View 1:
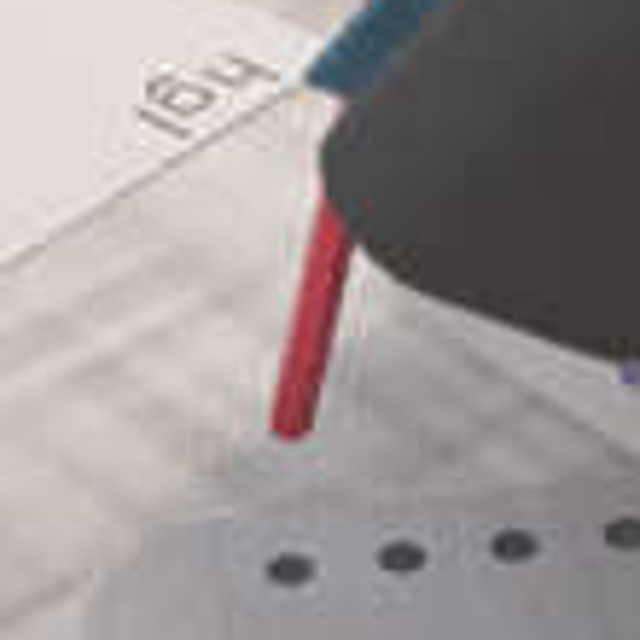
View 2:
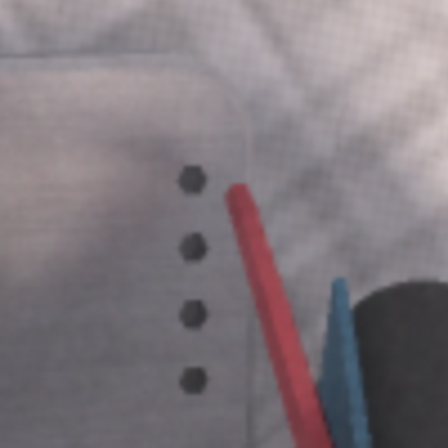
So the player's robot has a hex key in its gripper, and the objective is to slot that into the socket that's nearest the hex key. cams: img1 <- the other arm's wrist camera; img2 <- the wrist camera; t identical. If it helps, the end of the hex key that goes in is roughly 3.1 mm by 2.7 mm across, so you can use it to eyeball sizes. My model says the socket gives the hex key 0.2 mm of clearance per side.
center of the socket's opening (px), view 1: (289, 570)
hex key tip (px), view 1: (288, 426)
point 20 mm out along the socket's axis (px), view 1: (278, 322)
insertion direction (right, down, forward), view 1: [0.01, 0.84, 0.54]
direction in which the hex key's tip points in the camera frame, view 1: [-0.18, 0.69, 0.70]
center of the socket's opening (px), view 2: (192, 180)
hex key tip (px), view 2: (238, 196)
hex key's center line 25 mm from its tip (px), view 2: (262, 271)
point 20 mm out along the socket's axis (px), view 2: (253, 203)
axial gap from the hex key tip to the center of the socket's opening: 10.4 mm
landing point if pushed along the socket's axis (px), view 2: (208, 184)
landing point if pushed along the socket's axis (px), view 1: (294, 552)
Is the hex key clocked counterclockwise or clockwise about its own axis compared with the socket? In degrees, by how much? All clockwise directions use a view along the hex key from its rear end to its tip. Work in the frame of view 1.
Can't tell exactly from this view: probably between 27 degrees clockwise and 12 degrees counterclockwise. I'd look again from closer, or from another side.
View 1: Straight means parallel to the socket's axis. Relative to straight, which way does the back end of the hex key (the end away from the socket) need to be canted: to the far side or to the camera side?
Far side
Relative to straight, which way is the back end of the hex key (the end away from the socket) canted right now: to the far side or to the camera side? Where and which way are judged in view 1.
Camera side
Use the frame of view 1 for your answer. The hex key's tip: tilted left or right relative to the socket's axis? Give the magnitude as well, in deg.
left, 10 degrees
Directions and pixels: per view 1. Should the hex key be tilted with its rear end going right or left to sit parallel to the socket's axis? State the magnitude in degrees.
left, 10 degrees
